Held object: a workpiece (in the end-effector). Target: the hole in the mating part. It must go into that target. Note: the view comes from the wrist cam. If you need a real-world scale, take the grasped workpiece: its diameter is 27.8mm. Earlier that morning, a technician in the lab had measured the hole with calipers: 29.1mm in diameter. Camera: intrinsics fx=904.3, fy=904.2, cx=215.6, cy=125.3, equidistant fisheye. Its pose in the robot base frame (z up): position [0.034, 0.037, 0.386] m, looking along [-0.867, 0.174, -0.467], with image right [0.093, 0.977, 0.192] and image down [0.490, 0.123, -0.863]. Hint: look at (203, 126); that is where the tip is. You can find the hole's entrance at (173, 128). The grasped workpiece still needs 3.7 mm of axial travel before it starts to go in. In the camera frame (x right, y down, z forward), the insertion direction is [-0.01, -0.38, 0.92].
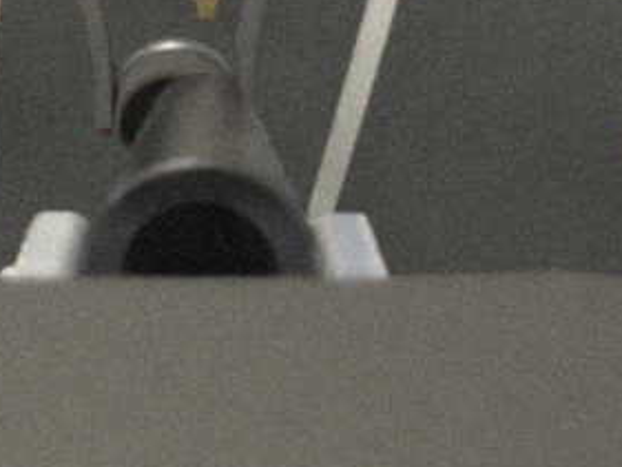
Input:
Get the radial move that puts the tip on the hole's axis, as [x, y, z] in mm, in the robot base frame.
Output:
[-0.3, -7.2, -3.7]
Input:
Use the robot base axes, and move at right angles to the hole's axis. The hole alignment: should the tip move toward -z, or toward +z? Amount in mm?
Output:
-z, 3.7 mm
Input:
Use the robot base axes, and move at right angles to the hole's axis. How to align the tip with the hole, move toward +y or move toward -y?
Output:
-y
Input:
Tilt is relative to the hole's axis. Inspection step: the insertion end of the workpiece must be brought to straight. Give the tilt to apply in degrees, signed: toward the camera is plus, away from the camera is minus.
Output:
15°
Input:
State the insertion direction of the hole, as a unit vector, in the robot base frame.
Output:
[-0.99, 0.10, -0.10]
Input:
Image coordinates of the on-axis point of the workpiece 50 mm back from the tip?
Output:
(202, 157)
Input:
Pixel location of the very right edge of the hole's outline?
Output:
(228, 130)
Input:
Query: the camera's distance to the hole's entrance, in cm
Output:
23.9 cm
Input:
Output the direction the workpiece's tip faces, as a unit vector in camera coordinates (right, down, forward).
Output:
[-0.01, -0.13, 0.99]
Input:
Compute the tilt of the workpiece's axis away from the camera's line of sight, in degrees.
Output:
7 degrees
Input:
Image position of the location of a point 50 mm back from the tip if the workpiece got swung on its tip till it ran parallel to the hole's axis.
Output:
(203, 218)
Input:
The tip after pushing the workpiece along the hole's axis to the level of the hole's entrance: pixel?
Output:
(203, 120)
